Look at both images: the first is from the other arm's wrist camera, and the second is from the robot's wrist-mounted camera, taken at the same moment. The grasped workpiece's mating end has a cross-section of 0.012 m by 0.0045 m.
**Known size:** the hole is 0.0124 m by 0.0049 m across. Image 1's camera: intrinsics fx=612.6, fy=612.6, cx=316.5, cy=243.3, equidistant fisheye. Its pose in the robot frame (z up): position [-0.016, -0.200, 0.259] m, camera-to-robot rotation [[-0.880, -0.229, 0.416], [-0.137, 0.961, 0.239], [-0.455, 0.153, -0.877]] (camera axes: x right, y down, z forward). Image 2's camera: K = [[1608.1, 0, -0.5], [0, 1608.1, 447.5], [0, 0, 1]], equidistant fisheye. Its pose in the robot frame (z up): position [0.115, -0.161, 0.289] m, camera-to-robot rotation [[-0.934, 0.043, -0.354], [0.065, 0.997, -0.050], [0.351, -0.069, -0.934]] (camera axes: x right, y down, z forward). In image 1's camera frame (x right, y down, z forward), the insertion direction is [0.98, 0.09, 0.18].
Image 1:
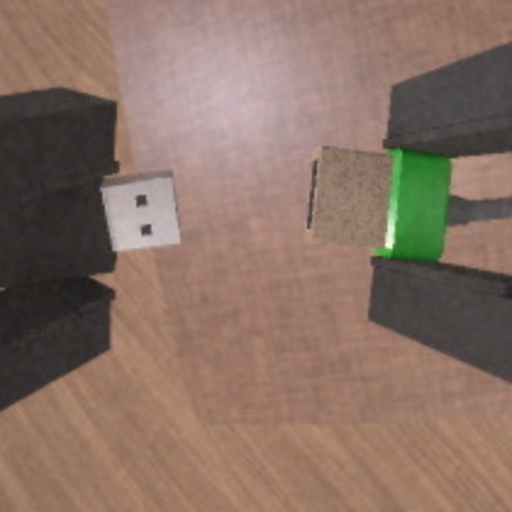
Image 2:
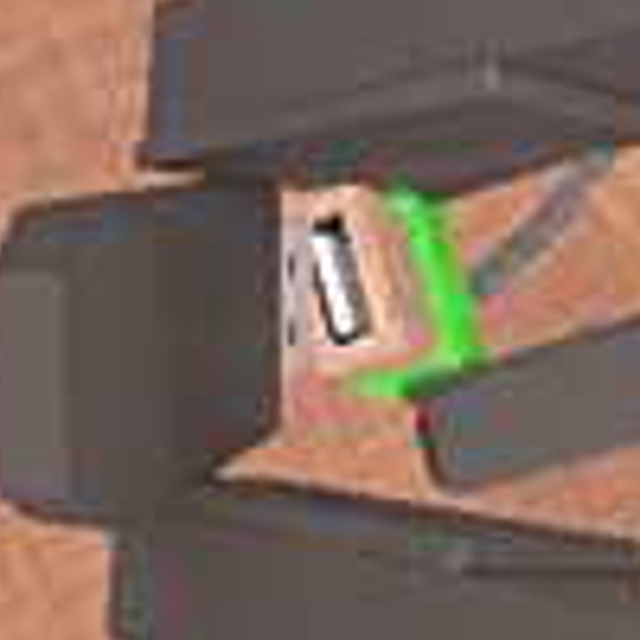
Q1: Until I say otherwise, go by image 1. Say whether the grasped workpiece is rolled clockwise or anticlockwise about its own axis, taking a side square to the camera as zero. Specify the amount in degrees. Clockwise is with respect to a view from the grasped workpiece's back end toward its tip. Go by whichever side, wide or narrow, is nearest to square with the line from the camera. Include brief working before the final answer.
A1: Across its tip, its midline runs from (172, 172) to (181, 238)
Square to the camera, that would run from (173, 170) to (181, 241)
So it's rolled about 21° clockwise
Final answer: Clockwise, 21°
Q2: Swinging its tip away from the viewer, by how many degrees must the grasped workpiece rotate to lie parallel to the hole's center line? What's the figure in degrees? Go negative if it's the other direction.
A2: -2
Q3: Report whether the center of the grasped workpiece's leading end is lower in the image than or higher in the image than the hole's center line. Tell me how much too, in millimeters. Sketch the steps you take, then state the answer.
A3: Tip at (177, 206), hole at (312, 194)
Gap along the axis ≈ 23.4 mm
Pushed straight in, it lands at (313, 219)
Its miss has a component of 25.2 px toward the bottom of the picture
Scale that way ≈ 5.7 px/mm
Offset = 25.2 / 5.7 = 4.4 mm
Final answer: Lower, 4.4 mm
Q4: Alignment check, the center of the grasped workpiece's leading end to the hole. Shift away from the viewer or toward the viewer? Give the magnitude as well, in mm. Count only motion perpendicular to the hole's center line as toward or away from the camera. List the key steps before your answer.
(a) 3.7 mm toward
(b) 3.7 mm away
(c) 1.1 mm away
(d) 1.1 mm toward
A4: Image 1: tip at (177, 206), hole at (312, 194)
Image 2: tip at (286, 289), hole at (337, 279)
Let g be the gap along the axis, d the offset away from image 1's camera, and s the offset downward in image 1
s ≈ 4.4 mm
In image 1 it looks 22.5 mm out along the axis: 0.99 g + 0.16 d = 22.5
In image 2 it looks 3.8 mm out along the axis: 0.38 g + 0.78 d - 0.49 s = 3.8
Solving: g = 23.3 mm, d = -3.7 mm
Final answer: b
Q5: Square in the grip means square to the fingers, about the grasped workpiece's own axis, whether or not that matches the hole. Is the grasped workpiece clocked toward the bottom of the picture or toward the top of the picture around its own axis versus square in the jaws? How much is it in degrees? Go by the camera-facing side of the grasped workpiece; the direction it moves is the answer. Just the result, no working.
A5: Up, 1°
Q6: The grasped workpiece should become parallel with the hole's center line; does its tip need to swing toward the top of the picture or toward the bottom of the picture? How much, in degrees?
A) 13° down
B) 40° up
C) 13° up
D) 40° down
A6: A
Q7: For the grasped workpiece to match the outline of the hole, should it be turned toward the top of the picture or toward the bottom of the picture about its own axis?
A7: Up
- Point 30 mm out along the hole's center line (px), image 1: (143, 177)
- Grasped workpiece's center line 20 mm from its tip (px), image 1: (62, 221)
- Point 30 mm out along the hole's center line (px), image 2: (197, 241)
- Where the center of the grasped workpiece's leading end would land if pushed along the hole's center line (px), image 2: (383, 313)
